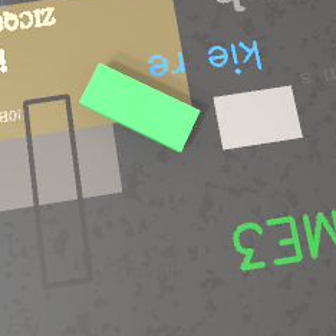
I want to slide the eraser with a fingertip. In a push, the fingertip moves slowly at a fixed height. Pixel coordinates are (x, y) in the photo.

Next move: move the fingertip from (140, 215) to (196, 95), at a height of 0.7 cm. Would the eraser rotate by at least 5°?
Yes
